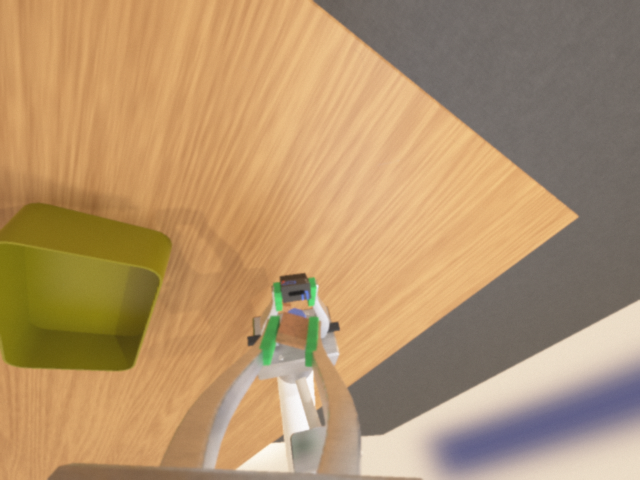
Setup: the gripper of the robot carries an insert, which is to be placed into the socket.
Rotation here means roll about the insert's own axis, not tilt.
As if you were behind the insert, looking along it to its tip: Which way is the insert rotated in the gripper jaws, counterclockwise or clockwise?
Clockwise
